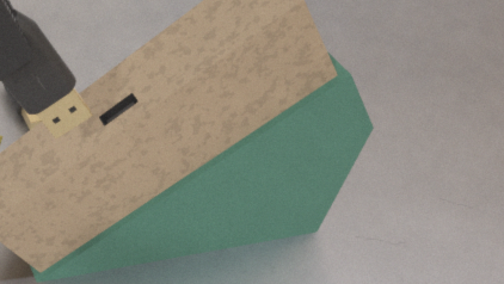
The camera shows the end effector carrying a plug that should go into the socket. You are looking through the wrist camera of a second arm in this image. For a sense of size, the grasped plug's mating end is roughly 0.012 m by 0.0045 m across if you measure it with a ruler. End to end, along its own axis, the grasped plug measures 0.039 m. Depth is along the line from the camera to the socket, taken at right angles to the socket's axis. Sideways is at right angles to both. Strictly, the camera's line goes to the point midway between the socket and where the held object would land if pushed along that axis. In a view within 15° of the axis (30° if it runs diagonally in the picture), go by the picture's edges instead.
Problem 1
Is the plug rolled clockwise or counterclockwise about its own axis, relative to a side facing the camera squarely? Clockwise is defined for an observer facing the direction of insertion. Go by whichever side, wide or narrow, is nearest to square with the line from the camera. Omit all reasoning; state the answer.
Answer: clockwise
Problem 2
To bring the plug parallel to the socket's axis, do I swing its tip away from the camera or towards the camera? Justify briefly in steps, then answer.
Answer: If it were straight, the plug would be seen about 46° from end-on
It's seen about 53° from end-on
Its tail end leans 53 - 46 = 7° away from the camera, so its tip points towards the camera
Final answer: away
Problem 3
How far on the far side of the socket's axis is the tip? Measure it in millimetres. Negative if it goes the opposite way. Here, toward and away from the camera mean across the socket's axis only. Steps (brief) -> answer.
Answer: Tip at (72, 123), socket at (118, 109)
Gap along the axis ≈ 17.5 mm
Pushed straight in, it lands at (101, 154)
Its miss has a component of 23.4 px towards the camera
Scale that way ≈ 2.4 px/mm
Offset = 23.4 / 2.4 = 9.8 mm
Final answer: -9.8
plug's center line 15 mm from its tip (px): (45, 88)
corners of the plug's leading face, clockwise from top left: (52, 130), (88, 107), (93, 116), (56, 139)
